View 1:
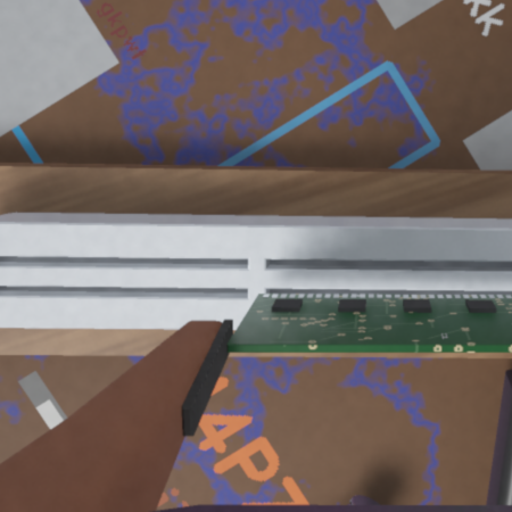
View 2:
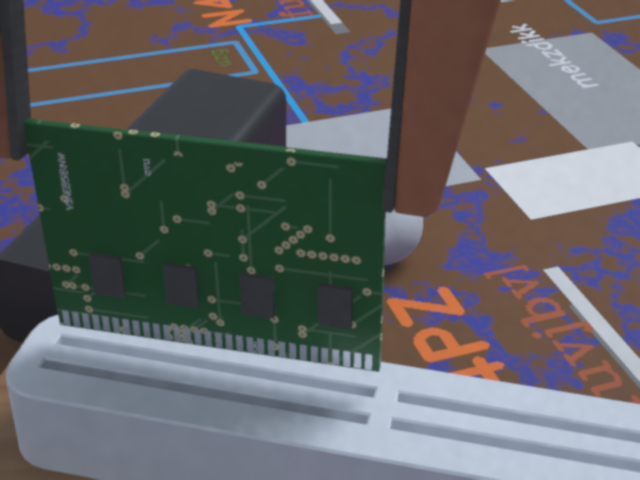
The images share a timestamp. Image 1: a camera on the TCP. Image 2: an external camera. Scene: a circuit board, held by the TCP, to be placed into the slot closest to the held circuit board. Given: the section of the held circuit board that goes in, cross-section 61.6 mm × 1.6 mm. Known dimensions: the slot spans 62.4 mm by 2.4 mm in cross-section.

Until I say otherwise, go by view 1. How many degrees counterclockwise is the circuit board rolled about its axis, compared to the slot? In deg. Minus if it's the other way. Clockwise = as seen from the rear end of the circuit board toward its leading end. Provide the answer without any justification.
0
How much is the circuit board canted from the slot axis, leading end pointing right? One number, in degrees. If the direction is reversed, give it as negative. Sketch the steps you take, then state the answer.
Leading end at [391, 297]
30 mm back along its center line: [394, 329]
If it were straight, that would be at [390, 329]
The difference has a component of 3.7 px right
At about 5.0 px/mm, that's 3.7 / 5.0 = 0.7 mm
Its rear end leans asin(0.7 / 30) = 1° that way, so its leading end points left
Final answer: -1
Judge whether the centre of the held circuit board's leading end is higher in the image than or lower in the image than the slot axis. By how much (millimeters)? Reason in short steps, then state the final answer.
Leading end at [391, 297], slot at [396, 294]
Gap along the axis ≈ 5.3 mm
Pushed straight in, it lands at [392, 292]
Its miss has a component of 2.1 px up in the image
Scale that way ≈ 4.12 px/mm
Offset = 2.1 / 4.12 = 0.5 mm
Final answer: 0.5 mm higher
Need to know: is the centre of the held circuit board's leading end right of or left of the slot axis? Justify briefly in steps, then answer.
Leading end at [391, 297], slot at [396, 294]
Gap along the axis ≈ 5.3 mm
Pushed straight in, it lands at [392, 292]
Its miss has a component of 4.8 px left
Scale that way ≈ 4.18 px/mm
Offset = 4.8 / 4.18 = 1.1 mm
Final answer: left
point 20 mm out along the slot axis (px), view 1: [396, 314]
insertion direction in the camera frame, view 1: [-0.04, -0.07, 1.00]
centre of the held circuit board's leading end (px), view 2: [216, 346]
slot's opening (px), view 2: [212, 364]
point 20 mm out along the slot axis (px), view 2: [208, 280]
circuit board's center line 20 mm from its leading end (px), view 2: [209, 258]
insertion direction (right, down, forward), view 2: [-0.02, 0.82, 0.58]
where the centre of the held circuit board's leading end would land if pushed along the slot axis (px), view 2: [217, 367]
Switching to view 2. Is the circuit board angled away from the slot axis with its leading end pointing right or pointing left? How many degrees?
1° right
